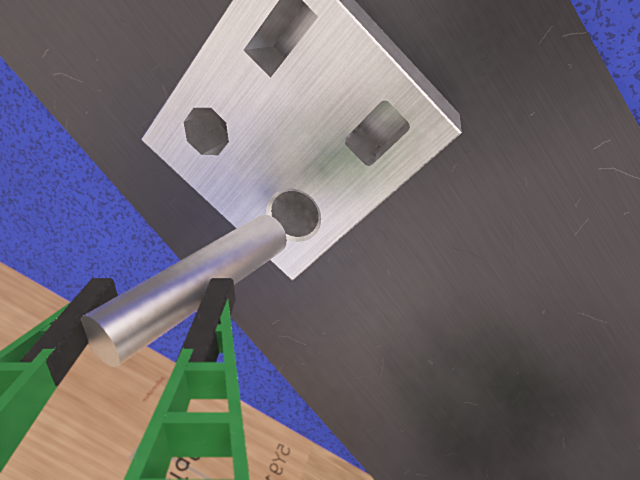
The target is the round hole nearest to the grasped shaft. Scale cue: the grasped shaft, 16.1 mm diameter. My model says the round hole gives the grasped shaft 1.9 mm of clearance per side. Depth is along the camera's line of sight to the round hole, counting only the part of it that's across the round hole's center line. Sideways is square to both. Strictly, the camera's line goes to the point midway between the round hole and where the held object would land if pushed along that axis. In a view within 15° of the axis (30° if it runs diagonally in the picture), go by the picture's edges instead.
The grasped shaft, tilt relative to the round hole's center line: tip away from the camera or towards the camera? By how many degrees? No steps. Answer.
14° towards
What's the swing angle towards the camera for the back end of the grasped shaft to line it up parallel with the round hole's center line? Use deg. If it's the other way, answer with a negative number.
14
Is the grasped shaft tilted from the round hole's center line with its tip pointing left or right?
right
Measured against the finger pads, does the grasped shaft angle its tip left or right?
right
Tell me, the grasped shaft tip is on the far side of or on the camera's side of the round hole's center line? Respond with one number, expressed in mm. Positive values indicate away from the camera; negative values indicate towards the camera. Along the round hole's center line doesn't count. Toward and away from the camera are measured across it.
6.8
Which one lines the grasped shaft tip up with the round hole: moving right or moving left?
right
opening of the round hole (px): (293, 215)
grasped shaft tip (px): (269, 234)
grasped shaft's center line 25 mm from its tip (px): (223, 263)
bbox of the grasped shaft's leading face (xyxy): [253, 214, 286, 252]
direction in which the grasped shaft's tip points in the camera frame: [0.54, -0.41, 0.73]
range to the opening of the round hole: 17.4 cm
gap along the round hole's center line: 10.5 mm
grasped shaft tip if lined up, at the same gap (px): (284, 226)
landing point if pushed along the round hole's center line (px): (279, 223)
